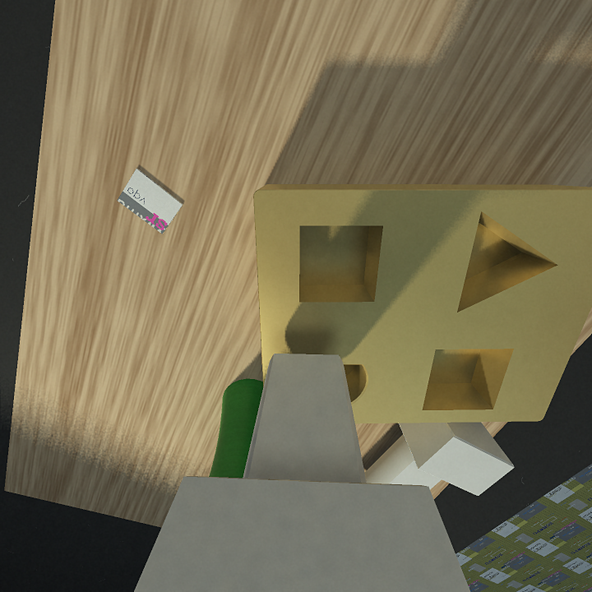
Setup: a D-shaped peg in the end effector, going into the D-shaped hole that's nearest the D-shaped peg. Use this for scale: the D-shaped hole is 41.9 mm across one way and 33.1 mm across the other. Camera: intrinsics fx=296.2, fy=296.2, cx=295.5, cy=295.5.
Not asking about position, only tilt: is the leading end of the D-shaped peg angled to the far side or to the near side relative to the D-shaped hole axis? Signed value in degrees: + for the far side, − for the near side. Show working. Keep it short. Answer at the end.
If it were straight, the D-shaped peg would be seen about 38° from end-on
It's seen about 35° from end-on
Its tail end leans 38 - 35 = 3° to the near side, so its leading end points to the far side
Final answer: 3
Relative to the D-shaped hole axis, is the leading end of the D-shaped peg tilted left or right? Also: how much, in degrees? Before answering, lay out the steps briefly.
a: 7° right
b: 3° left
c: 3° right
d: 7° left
Leading end at (306, 373)
50 mm back along its center line: (304, 452)
If it were straight, that would be at (312, 456)
The difference has a component of 7.0 px left
At about 2.66 px/mm, that's 7.0 / 2.66 = 2.6 mm
Its tail end leans asin(2.6 / 50) = 3° that way, so its leading end points right
Final answer: c
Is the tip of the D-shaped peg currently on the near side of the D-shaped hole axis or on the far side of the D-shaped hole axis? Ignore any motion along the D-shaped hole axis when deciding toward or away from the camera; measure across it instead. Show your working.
Leading end at (306, 373), D-shaped hole at (332, 382)
Gap along the axis ≈ 14.2 mm
Pushed straight in, it lands at (304, 357)
Its miss has a component of 28.3 px to the near side
Scale that way ≈ 1.39 px/mm
Offset = 28.3 / 1.39 = 20.4 mm
Final answer: Near side
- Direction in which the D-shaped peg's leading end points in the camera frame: [0.04, -0.35, 0.94]
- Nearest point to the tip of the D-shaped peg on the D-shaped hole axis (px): (335, 399)
